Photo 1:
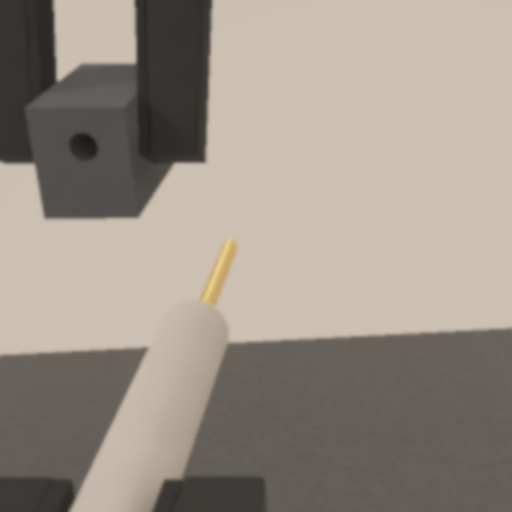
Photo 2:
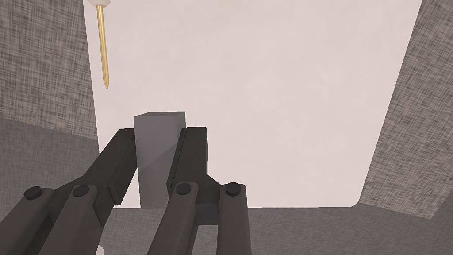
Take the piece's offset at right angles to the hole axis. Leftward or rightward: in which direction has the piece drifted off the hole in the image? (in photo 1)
Rightward

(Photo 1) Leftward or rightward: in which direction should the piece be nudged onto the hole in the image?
Leftward

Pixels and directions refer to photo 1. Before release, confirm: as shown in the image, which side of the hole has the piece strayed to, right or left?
Right

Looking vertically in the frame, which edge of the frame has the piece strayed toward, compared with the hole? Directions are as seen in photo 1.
The bottom edge

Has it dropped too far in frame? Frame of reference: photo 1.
Yes

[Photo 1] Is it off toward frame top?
No
